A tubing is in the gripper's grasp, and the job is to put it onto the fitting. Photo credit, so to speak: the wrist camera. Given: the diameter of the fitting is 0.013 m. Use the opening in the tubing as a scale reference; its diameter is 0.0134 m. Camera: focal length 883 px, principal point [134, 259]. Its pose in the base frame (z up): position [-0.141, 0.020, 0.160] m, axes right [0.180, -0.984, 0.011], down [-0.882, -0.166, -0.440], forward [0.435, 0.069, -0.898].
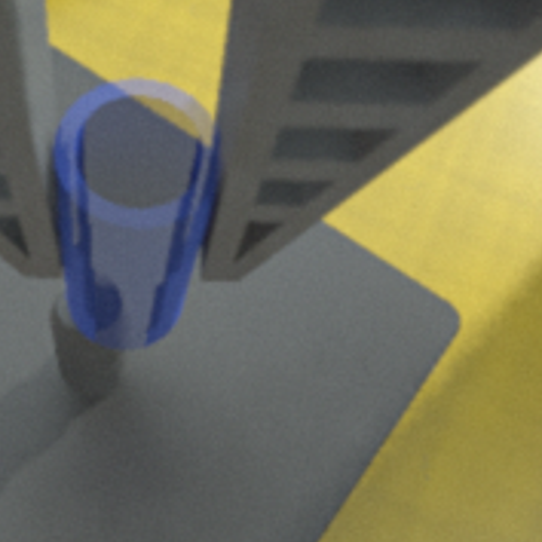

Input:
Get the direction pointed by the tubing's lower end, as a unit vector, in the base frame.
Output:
[0.06, 0.04, -1.00]

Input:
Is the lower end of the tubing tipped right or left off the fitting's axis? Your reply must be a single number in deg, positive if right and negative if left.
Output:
-2

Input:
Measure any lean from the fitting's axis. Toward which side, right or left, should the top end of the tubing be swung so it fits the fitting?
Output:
left

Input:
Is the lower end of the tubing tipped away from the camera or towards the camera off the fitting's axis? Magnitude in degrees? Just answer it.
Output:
Away, 4 deg

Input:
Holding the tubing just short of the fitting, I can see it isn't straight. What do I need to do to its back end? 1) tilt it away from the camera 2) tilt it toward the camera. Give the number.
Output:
1

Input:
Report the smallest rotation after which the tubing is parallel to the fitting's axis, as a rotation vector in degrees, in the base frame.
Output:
[-2, 4, 0]
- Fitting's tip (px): [89, 302]
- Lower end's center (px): [125, 294]
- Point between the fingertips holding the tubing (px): [132, 252]
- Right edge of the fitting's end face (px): [122, 300]
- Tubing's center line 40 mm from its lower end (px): [137, 169]
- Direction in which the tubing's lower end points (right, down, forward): [-0.04, 0.37, 0.93]
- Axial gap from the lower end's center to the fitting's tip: 3.1 mm
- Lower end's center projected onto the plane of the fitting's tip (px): [125, 302]
